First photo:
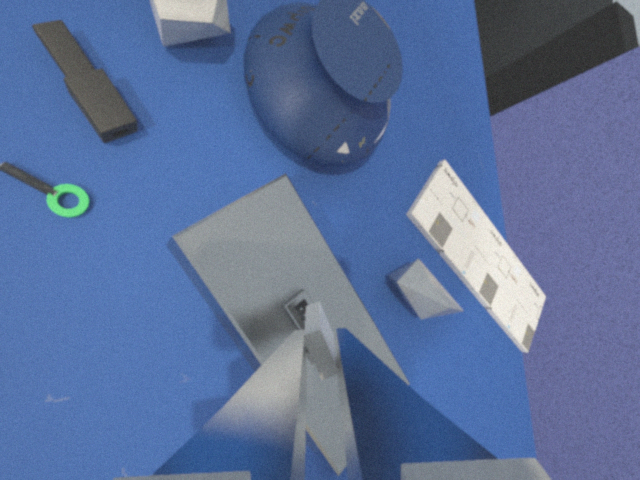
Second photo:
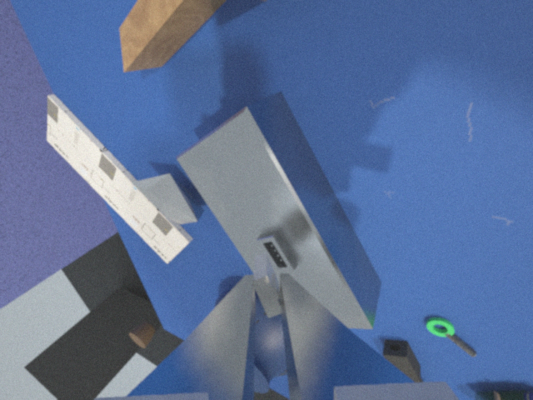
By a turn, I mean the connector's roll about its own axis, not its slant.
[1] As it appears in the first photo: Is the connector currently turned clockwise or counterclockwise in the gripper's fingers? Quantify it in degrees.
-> Counterclockwise, 19°

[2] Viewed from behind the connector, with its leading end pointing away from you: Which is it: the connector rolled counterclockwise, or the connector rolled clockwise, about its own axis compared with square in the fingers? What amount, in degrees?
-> Counterclockwise, 19°
